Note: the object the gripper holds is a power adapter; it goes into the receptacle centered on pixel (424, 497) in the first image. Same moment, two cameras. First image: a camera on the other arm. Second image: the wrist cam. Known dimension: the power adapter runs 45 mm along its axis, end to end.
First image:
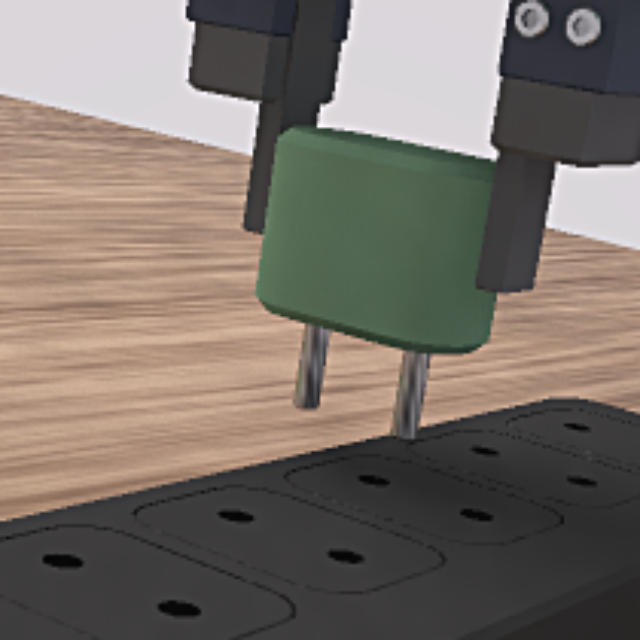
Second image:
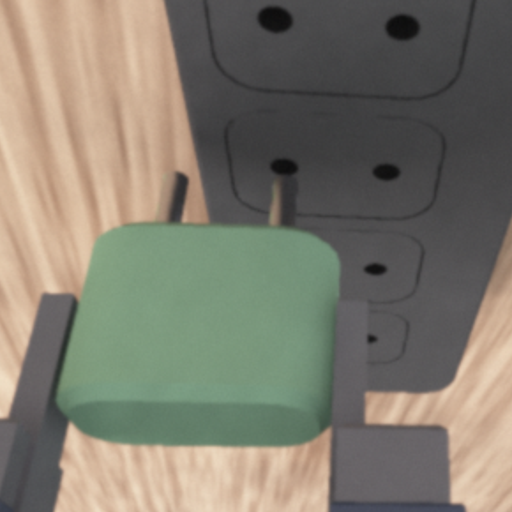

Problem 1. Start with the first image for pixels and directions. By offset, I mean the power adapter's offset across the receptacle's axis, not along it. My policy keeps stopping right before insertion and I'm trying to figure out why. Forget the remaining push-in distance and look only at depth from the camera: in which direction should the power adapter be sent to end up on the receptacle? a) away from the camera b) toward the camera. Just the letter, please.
b
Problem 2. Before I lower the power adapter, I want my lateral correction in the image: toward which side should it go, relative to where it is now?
The right.
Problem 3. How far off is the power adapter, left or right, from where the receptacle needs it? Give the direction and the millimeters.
13.0 mm left
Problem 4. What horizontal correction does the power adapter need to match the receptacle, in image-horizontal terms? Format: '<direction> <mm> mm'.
right 13.0 mm
